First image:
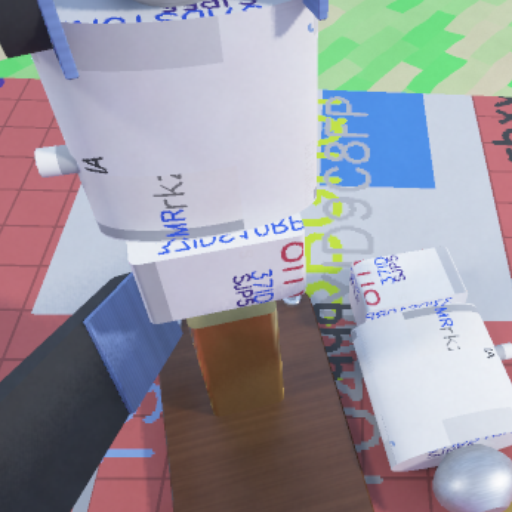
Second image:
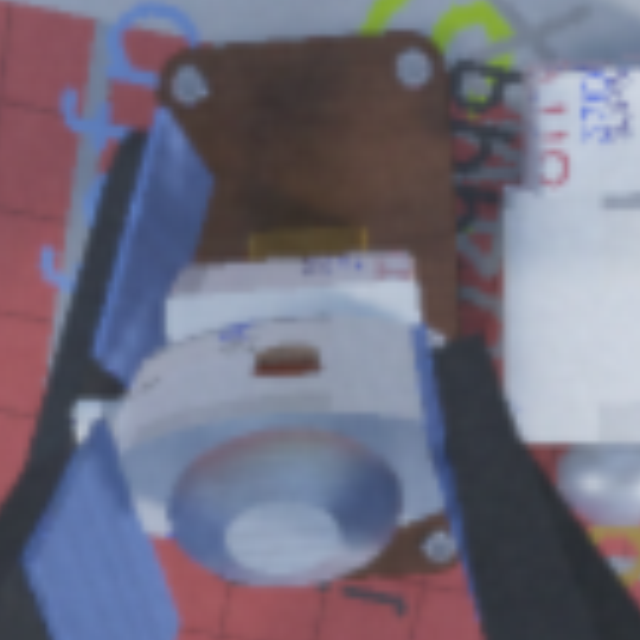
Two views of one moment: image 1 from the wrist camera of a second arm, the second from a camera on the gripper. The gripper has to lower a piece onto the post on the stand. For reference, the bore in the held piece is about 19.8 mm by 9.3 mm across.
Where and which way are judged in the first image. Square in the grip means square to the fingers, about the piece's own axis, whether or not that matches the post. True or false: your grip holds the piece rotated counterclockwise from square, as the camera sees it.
False
